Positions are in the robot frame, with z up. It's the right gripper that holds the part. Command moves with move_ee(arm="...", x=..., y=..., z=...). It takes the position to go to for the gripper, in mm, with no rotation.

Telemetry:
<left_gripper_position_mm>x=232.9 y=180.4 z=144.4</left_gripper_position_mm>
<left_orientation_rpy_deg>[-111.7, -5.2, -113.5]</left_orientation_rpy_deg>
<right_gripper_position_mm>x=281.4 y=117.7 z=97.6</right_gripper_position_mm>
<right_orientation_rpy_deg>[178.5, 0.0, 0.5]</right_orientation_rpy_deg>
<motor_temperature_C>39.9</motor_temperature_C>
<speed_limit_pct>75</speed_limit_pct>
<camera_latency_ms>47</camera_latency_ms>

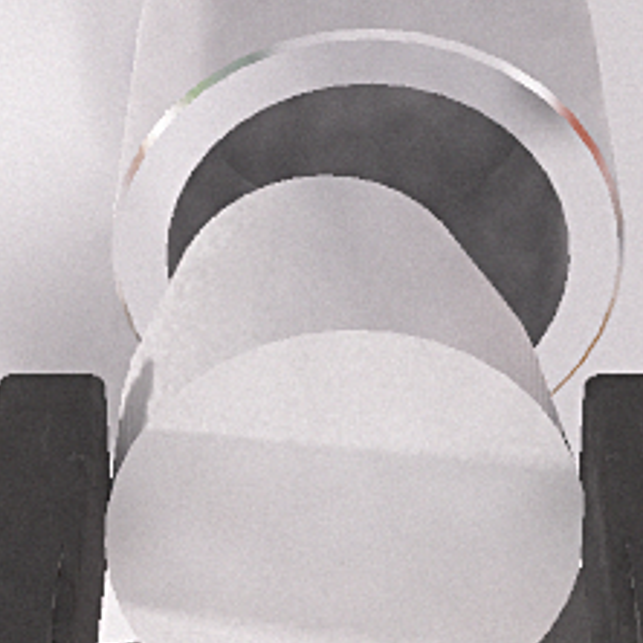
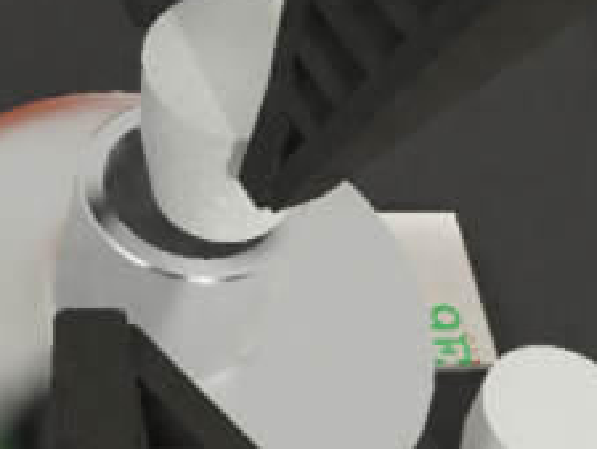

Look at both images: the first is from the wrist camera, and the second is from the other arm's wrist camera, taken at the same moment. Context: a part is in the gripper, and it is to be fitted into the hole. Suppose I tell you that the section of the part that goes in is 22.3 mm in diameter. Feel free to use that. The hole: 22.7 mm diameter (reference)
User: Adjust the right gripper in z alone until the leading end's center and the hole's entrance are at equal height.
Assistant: move_ee(arm="right", x=281.4, y=117.7, z=95.7)
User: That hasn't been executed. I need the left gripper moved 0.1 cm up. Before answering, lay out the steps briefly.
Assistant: Now at x=232.9 y=180.4 z=144.4
Move by x=0.0 y=0.0 z=1.0
x: 232.9 + 0.0 = 232.9
y: 180.4 + 0.0 = 180.4
z: 144.4 + 1.0 = 145.4
Answer: move_ee(arm="left", x=232.9, y=180.4, z=145.4)
